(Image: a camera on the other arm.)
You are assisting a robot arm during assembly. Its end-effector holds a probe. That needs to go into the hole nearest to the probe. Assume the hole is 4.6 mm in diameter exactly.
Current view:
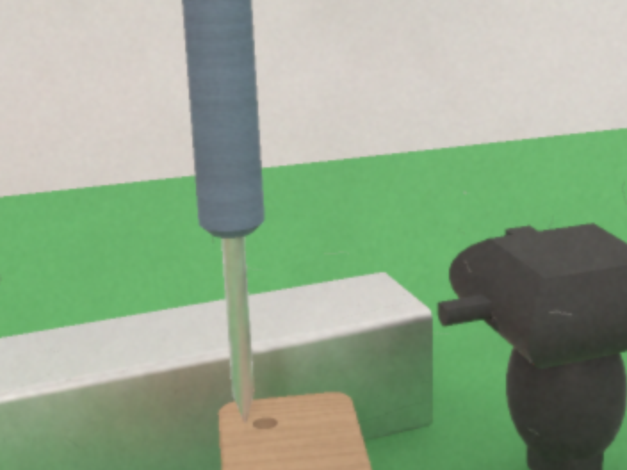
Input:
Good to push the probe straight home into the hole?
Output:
No. Shift the probe 3.6 mm right and 1.7 mm farther from the camera. Then push it straight in.
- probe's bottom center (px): [245, 422]
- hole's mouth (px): [265, 423]
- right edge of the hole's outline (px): [277, 422]
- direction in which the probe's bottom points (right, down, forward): [0.01, 0.96, 0.27]
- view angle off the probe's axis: 63 degrees
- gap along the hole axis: 1.5 mm
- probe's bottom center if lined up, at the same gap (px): [264, 416]
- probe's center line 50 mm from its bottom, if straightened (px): [232, 162]
